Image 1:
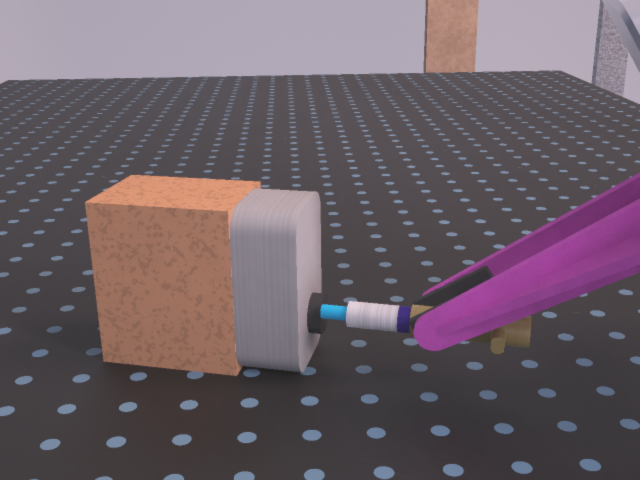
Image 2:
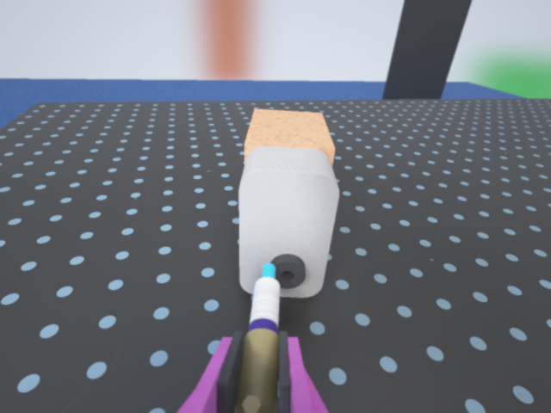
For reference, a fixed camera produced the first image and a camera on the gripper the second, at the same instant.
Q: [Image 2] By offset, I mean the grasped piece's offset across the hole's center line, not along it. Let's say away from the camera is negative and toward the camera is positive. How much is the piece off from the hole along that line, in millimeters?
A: +4.4 mm

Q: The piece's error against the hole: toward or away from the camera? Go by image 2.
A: Toward

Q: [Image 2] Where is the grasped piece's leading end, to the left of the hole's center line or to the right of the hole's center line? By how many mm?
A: 6.5 mm left

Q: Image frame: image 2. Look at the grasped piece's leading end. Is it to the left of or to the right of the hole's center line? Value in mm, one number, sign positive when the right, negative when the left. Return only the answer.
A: -6.5

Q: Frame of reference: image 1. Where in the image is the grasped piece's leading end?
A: [321, 311]

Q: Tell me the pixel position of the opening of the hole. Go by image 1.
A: [324, 313]

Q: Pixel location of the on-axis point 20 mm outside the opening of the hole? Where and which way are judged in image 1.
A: [384, 319]

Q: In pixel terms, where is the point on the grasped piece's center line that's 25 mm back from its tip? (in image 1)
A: [400, 319]

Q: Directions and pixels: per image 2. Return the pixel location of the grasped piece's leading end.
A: [269, 267]

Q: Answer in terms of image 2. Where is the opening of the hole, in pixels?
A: [287, 275]

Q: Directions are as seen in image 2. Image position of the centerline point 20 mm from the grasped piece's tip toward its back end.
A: [264, 314]

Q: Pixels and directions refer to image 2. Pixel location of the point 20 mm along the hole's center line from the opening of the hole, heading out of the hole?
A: [288, 322]

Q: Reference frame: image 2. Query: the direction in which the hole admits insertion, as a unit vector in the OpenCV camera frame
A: [0.02, -0.53, 0.85]

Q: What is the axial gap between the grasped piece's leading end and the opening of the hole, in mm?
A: 0.8

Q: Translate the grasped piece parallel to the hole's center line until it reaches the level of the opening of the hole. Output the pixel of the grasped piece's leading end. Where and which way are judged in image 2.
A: [269, 266]

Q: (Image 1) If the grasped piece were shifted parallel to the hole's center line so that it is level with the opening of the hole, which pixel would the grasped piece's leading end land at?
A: [319, 311]
